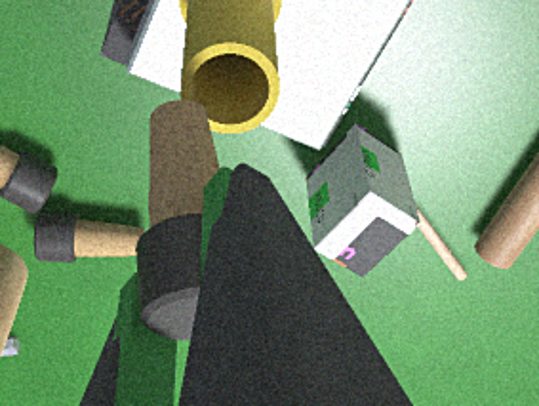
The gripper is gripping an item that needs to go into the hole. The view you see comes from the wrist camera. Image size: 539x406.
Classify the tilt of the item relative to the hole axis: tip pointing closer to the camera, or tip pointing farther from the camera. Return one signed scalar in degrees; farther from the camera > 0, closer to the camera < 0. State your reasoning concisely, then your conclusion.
If it were straight, the item would be seen about 30° from end-on
It's seen about 53° from end-on
Its back end leans 53 - 30 = 23° farther from the camera, so its tip points closer to the camera
Answer: -23

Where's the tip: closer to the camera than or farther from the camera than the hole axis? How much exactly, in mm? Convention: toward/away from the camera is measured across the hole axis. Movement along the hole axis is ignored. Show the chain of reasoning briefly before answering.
Tip at (178, 118), hole at (229, 90)
Gap along the axis ≈ 5.0 mm
Pushed straight in, it lands at (179, 103)
Its miss has a component of 16.4 px farther from the camera
Scale that way ≈ 5.15 px/mm
Offset = 16.4 / 5.15 = 3.2 mm
Answer: 3.2 mm farther

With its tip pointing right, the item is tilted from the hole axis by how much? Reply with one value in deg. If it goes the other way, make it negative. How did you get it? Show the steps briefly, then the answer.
Tip at (178, 118)
30 mm back along its center line: (195, 273)
If it were straight, that would be at (168, 223)
The difference has a component of 28.2 px right
At about 6.67 px/mm, that's 28.2 / 6.67 = 4.2 mm
Its back end leans asin(4.2 / 30) = 8° that way, so its tip points left
Answer: -8
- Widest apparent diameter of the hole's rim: 79 px
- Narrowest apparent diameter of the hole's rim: 71 px
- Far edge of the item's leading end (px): (176, 135)
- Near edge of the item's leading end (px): (180, 99)
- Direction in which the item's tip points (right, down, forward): [-0.11, -0.89, 0.45]
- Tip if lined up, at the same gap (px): (229, 104)
